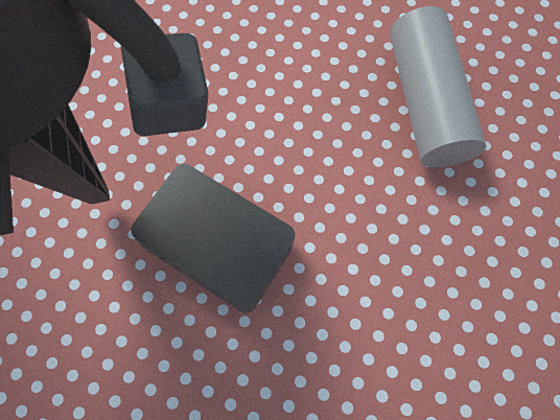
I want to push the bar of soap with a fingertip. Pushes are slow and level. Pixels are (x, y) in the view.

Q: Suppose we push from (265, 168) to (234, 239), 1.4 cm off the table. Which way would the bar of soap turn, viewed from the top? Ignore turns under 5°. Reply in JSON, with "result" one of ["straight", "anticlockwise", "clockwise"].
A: {"result": "clockwise"}
